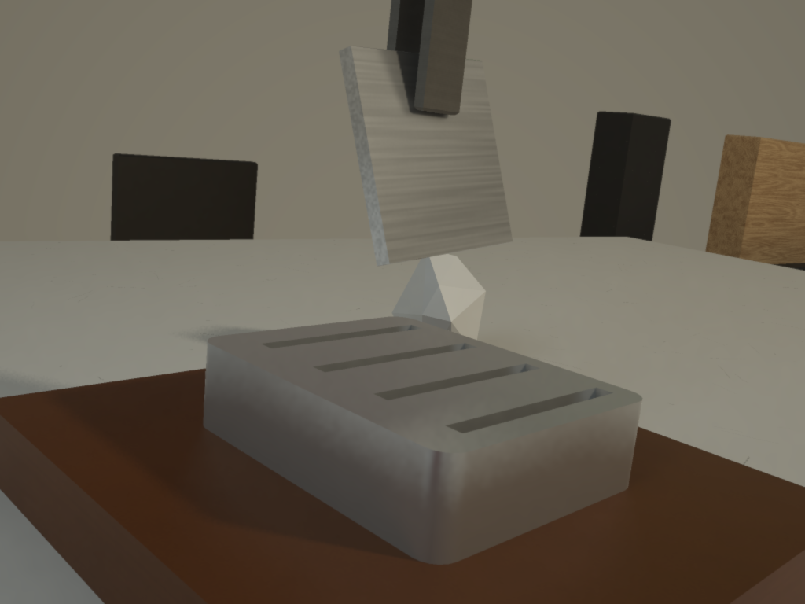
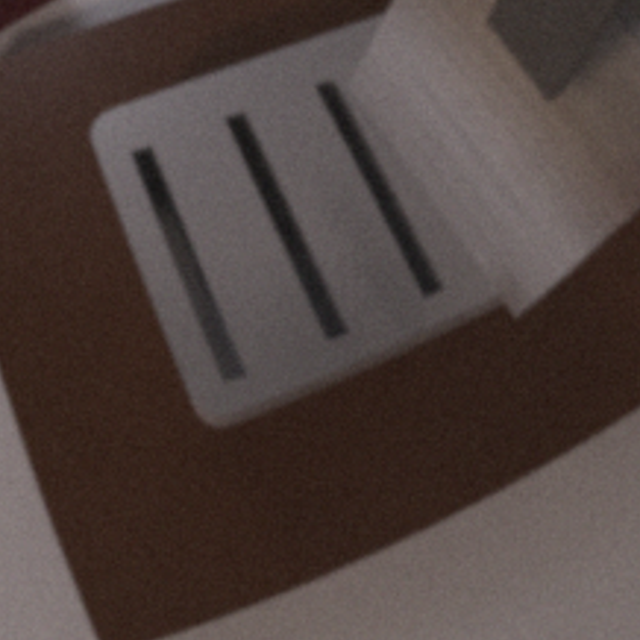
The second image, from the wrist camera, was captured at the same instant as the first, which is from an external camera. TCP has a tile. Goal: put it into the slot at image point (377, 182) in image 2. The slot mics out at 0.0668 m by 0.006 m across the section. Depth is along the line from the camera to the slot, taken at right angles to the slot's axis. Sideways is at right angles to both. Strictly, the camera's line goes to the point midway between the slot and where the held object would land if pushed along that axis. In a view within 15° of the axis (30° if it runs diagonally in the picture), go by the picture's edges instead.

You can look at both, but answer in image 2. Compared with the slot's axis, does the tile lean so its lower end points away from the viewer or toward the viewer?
Toward

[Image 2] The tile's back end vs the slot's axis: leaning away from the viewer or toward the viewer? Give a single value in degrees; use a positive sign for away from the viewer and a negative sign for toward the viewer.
17

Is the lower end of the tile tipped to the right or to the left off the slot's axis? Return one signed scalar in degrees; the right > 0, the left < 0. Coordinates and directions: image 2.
-6

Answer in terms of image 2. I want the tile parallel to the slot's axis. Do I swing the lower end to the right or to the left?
Right

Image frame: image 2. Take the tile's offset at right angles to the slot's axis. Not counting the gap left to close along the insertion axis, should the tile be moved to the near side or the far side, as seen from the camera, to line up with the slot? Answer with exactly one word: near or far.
far

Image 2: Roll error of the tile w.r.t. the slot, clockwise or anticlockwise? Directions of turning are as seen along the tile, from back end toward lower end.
Anticlockwise

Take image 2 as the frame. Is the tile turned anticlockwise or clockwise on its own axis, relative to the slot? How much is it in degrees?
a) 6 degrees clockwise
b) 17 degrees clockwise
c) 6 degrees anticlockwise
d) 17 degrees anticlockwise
c

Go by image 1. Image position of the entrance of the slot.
(401, 356)

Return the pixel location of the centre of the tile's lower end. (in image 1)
(450, 253)

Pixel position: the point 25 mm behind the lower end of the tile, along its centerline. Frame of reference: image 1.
(437, 177)

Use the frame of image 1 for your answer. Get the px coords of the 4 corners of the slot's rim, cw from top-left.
(312, 366), (464, 342), (477, 347), (324, 372)

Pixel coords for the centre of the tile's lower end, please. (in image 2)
(437, 192)

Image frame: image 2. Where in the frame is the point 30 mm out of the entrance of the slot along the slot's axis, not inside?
(397, 131)

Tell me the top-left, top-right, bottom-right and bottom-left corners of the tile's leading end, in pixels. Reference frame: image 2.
(348, 86), (365, 81), (530, 308), (515, 318)

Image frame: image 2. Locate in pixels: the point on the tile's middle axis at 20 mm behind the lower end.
(478, 138)

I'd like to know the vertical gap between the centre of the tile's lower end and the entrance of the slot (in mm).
32.8

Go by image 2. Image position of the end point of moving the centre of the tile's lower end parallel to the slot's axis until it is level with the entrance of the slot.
(408, 240)

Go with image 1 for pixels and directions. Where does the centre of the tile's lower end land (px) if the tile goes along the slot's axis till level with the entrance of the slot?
(440, 349)

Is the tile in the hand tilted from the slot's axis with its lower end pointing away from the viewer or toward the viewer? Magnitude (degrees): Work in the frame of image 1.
8 degrees toward

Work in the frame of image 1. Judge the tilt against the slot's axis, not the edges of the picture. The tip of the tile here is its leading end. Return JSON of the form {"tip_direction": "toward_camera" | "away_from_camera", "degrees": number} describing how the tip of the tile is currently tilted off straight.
{"tip_direction": "toward_camera", "degrees": 8}

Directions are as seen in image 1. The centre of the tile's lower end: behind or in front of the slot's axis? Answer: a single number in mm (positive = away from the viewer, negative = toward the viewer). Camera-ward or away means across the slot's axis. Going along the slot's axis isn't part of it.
13.0

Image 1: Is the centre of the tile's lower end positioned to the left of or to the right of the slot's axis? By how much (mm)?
12.3 mm right

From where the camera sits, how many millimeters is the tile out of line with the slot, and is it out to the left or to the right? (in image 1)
12.3 mm, to the right

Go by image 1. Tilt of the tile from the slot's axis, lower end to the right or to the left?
Right

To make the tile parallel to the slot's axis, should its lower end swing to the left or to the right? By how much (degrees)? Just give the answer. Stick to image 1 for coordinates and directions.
16 degrees left
